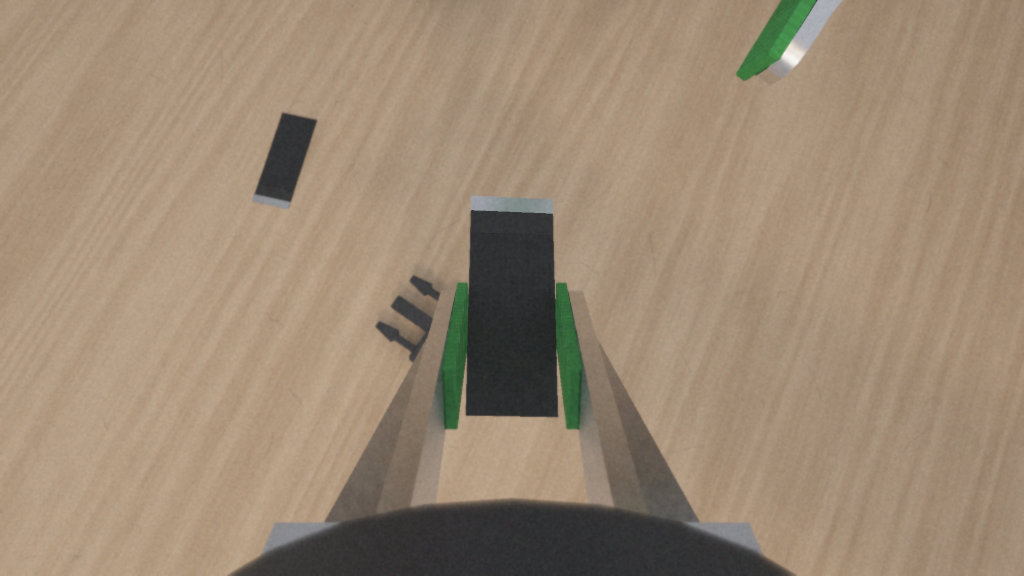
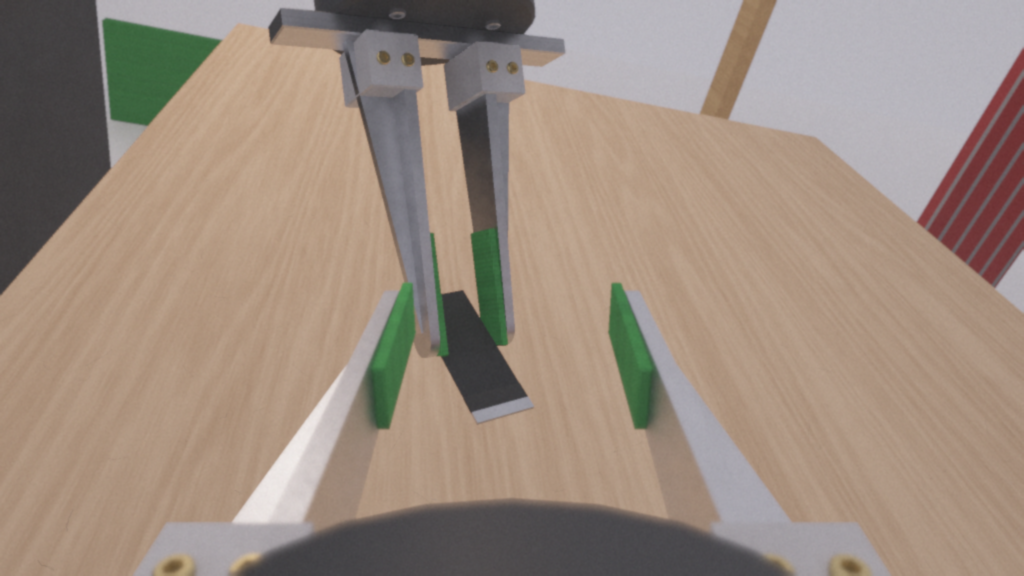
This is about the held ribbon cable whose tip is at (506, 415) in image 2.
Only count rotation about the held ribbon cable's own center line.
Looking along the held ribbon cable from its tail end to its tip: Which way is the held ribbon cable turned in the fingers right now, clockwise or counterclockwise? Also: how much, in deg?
clockwise, 4.9°
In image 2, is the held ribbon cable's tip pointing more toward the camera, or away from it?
toward
